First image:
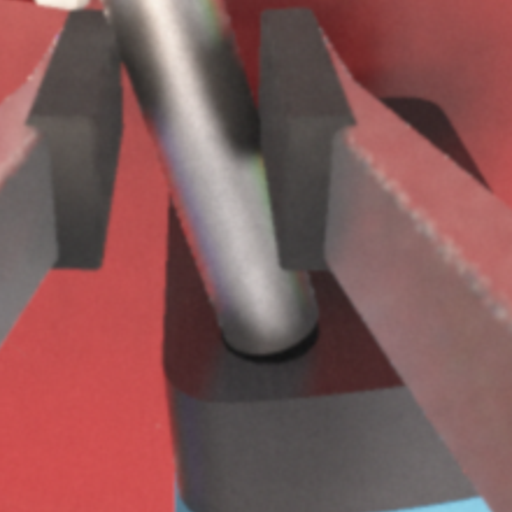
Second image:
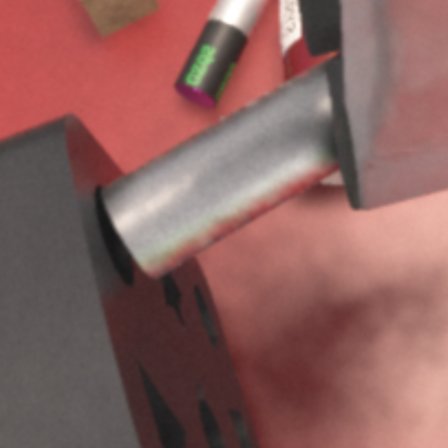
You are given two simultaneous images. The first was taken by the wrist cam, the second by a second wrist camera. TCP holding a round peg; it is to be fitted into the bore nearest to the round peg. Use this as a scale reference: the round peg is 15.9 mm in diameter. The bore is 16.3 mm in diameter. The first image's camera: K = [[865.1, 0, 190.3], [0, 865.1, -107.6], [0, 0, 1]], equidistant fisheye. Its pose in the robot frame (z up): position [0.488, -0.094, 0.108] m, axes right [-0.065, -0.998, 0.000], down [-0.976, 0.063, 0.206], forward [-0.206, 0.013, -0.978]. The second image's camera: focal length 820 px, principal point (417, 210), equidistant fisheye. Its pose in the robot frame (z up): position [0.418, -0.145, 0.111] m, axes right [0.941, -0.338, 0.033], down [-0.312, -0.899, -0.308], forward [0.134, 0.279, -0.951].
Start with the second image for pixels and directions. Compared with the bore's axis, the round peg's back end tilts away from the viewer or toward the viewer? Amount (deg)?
Away, 4°
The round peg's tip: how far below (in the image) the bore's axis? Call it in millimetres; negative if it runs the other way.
0.4
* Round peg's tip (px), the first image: (270, 320)
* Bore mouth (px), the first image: (270, 331)
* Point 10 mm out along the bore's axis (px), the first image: (269, 285)
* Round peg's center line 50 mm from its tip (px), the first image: (181, 56)
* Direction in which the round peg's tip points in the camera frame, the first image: [0.29, 0.94, 0.20]
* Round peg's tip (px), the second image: (128, 234)
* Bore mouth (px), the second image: (115, 235)
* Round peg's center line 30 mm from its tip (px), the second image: (298, 134)
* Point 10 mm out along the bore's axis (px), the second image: (176, 215)
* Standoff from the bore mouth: 1.9 mm
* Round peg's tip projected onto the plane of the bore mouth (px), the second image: (116, 238)
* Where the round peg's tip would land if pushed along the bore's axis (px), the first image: (270, 328)
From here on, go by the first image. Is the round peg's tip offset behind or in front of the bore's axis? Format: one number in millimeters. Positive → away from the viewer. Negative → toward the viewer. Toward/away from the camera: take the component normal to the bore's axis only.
0.8
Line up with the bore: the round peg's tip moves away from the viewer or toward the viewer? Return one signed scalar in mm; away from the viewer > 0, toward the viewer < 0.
-0.8
